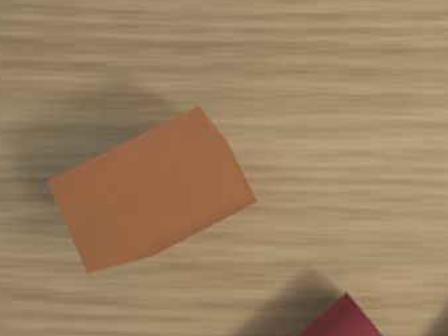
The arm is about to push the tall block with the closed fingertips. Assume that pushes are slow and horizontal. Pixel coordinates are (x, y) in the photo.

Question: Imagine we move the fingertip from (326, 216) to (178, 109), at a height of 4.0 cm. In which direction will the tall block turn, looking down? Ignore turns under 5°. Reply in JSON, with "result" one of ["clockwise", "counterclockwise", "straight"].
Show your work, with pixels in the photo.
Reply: In the photo, it goes mostly left.
The center of mass is at (171, 193). Projected to the push's height, it's at (166, 192).
The push's line passes above the center of mass.
Pushing left, above the center of mass, turns it counterclockwise.
Answer: {"result": "counterclockwise"}
